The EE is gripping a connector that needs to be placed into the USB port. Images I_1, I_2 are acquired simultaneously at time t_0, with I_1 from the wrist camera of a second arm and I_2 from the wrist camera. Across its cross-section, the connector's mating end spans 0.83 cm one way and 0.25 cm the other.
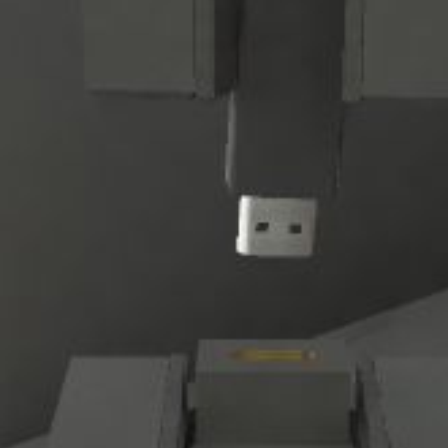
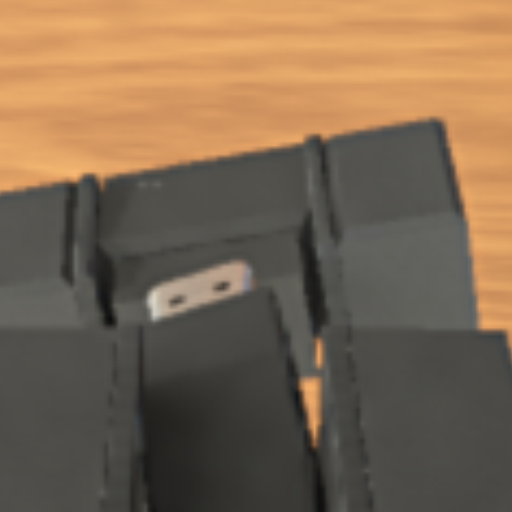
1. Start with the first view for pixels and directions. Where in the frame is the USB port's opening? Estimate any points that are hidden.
[272, 355]
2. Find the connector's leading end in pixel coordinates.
[274, 253]
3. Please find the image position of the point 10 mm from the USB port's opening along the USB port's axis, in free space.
[273, 263]
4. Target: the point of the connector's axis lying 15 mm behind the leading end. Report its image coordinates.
[286, 116]
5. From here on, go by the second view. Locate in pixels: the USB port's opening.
[217, 341]
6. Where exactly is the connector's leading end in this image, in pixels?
[200, 285]
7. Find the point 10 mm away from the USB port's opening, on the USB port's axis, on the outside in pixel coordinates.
[218, 402]
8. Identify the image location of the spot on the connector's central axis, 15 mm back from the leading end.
[218, 390]
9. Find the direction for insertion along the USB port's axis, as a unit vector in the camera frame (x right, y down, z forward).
[0.00, -0.56, 0.83]
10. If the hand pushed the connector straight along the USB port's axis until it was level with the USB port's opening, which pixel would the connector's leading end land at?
[200, 238]
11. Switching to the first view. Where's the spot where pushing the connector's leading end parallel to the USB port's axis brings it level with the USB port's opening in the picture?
[274, 325]
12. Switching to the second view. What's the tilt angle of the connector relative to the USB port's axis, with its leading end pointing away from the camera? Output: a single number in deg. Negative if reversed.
-3
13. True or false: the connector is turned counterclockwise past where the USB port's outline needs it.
True
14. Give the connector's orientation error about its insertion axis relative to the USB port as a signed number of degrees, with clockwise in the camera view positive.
-7°
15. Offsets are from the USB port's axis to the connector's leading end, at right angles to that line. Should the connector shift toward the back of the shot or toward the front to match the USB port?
Toward the back
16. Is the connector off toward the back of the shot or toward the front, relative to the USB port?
Toward the front
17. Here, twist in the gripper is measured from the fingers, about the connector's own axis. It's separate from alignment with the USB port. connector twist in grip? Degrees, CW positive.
-17°
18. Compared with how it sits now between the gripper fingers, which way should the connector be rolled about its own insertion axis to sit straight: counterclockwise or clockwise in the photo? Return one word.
clockwise
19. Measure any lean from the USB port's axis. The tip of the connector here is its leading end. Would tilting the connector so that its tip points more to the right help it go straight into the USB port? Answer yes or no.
yes
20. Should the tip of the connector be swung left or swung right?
It should be swung right.
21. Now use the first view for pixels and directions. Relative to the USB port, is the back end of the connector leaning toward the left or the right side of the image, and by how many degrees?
Toward the right side, 4 degrees
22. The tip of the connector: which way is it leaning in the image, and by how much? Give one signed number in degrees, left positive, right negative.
4°
